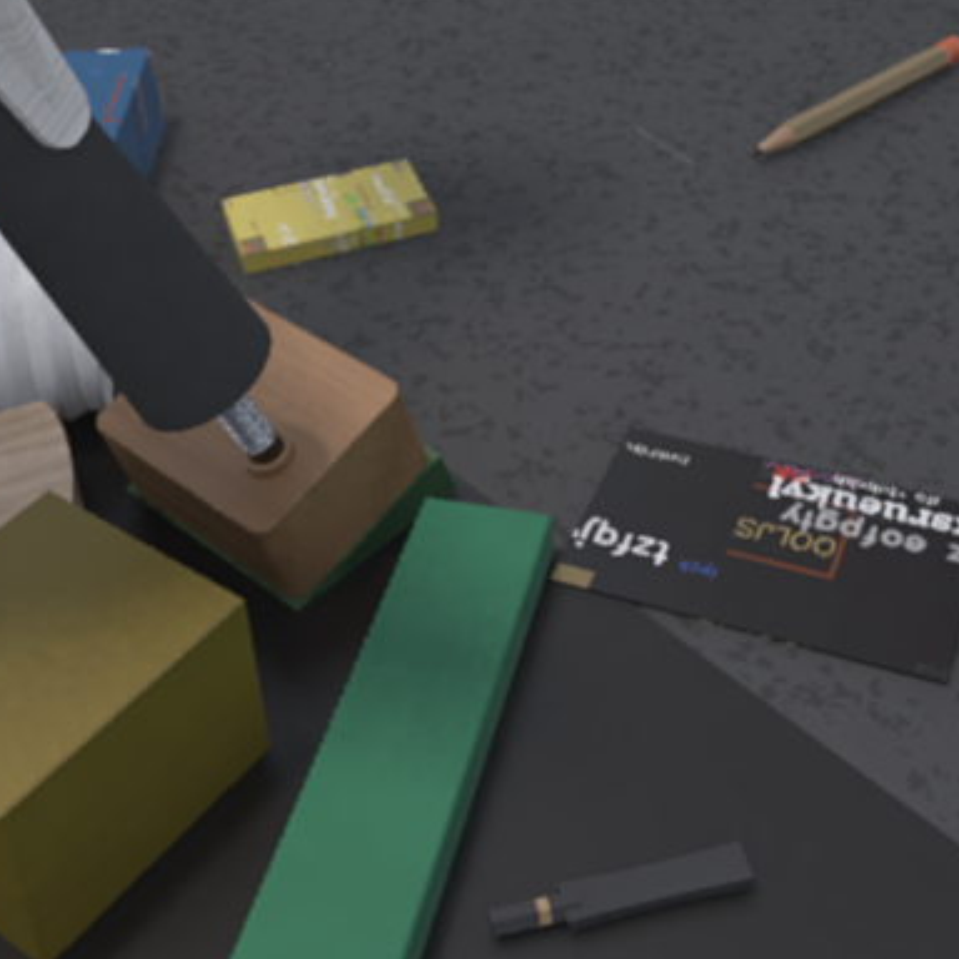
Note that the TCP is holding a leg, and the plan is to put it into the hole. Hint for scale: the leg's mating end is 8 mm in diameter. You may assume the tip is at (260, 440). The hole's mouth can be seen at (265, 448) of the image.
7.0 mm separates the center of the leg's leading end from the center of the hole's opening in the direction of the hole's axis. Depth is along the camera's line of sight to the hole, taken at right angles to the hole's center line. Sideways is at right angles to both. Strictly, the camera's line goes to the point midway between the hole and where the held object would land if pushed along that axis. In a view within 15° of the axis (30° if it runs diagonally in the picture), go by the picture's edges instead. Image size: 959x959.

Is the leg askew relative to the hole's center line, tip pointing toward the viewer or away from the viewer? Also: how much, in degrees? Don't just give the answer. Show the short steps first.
Tip at (260, 440)
50 mm back along its center line: (134, 284)
If it were straight, that would be at (177, 287)
The difference has a component of 27.2 px away from the viewer
At about 3.35 px/mm, that's 27.2 / 3.35 = 8.1 mm
Its tail end leans asin(8.1 / 50) = 9° that way, so its tip points toward the viewer
Final answer: Toward, 9 degrees
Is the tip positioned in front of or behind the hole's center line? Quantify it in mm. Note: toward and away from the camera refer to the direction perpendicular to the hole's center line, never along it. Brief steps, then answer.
Tip at (260, 440), hole at (265, 448)
Gap along the axis ≈ 7.0 mm
Pushed straight in, it lands at (270, 459)
Its miss has a component of 11.8 px toward the viewer
Scale that way ≈ 3.43 px/mm
Offset = 11.8 / 3.43 = 3.4 mm
Final answer: In front, 3.4 mm
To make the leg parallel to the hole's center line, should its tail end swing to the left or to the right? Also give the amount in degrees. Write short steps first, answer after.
Tip at (260, 440)
50 mm back along its center line: (134, 284)
If it were straight, that would be at (177, 287)
The difference has a component of 36.5 px to the left
At about 5.15 px/mm, that's 36.5 / 5.15 = 7.1 mm
Its tail end leans asin(7.1 / 50) = 8° that way, so its tip points to the right
Final answer: Right, 8 degrees
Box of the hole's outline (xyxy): [247, 433, 284, 464]
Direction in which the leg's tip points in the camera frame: [0.44, 0.71, 0.54]
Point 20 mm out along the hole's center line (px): (235, 392)
